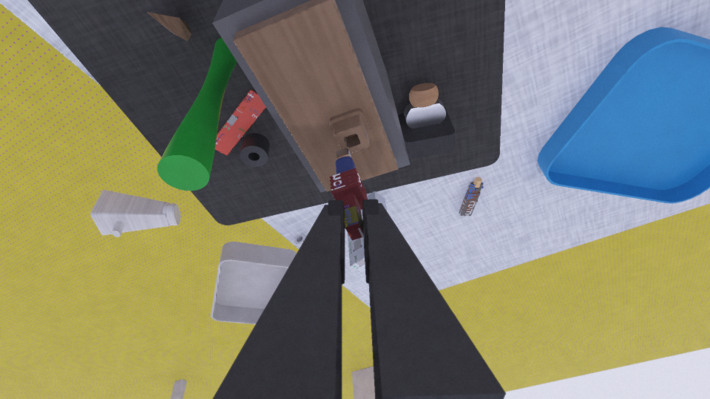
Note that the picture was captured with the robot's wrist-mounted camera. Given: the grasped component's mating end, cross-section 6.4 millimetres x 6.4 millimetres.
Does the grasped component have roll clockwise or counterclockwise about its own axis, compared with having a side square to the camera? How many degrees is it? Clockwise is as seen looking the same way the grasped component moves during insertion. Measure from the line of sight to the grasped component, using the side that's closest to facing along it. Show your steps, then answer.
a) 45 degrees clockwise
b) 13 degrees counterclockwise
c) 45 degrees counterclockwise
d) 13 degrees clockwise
Across its tip, its midline runs from (337, 156) to (349, 151)
Square to the camera, that would run from (337, 154) to (349, 153)
So it's rolled about 13° counterclockwise
Answer: b
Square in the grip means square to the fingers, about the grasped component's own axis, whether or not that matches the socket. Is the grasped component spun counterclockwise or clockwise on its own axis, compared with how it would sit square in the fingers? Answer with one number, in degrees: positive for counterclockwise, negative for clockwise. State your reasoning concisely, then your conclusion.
Across its tip, its midline runs from (337, 156) to (349, 151)
Square in the fingers, that would run from (337, 154) to (349, 153)
So it's rolled about 18° counterclockwise
Answer: 18
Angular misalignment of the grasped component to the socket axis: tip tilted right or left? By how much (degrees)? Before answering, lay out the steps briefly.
Tip at (343, 154)
50 mm back along its center line: (354, 226)
If it were straight, that would be at (349, 231)
The difference has a component of 5.3 px right
At about 2.41 px/mm, that's 5.3 / 2.41 = 2.2 mm
Its back end leans asin(2.2 / 50) = 3° that way, so its tip points left
Answer: 3 degrees left
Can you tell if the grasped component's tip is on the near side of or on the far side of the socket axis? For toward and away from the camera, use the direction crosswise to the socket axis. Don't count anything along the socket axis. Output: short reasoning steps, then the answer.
Tip at (343, 154), socket at (352, 141)
Gap along the axis ≈ 4.6 mm
Pushed straight in, it lands at (343, 148)
Its miss has a component of 6.3 px to the far side
Scale that way ≈ 1.54 px/mm
Offset = 6.3 / 1.54 = 4.1 mm
Answer: Far side
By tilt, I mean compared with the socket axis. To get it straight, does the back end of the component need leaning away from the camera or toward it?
Away from the camera
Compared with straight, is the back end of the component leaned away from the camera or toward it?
Toward the camera
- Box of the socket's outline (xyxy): [342, 133, 361, 148]
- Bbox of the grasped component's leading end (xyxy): [335, 147, 351, 160]
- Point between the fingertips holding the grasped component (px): (353, 212)
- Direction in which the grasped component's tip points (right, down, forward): [-0.11, -0.68, 0.72]
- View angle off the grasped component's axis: 37 degrees
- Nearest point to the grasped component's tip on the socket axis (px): (352, 146)
